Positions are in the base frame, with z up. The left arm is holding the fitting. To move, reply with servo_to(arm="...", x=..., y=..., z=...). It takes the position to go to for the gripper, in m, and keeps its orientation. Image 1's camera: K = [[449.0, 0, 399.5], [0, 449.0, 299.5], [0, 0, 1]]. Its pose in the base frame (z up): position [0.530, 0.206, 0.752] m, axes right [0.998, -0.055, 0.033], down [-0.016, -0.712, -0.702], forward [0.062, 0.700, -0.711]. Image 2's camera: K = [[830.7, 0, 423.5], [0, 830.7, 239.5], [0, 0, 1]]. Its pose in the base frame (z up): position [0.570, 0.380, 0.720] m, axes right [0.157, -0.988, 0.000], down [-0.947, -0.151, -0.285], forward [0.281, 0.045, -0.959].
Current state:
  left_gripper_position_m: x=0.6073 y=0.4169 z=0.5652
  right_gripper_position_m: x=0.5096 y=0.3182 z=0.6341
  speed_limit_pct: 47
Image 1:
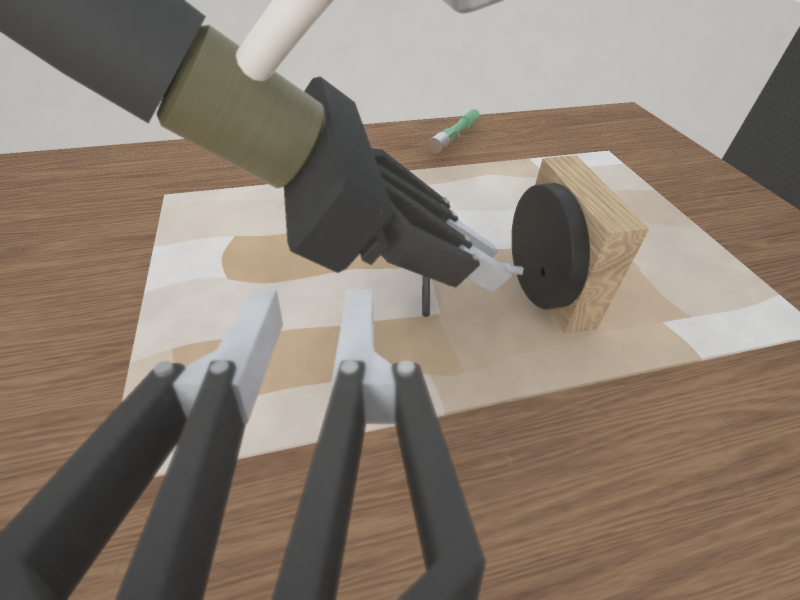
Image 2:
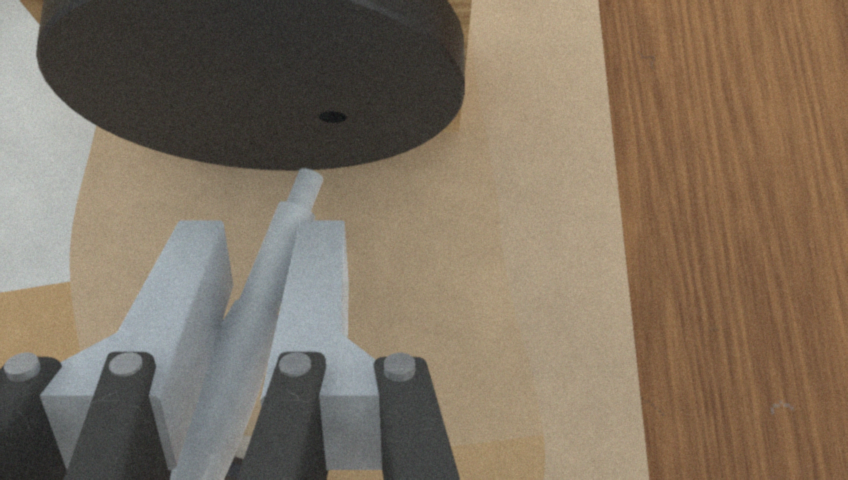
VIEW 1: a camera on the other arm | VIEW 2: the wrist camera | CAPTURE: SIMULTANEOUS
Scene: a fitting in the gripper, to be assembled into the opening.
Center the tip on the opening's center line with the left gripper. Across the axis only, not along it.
servo_to(arm="left", x=0.6079, y=0.4131, z=0.5655)

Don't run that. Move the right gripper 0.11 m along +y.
servo_to(arm="right", x=0.5096, y=0.4282, z=0.6341)
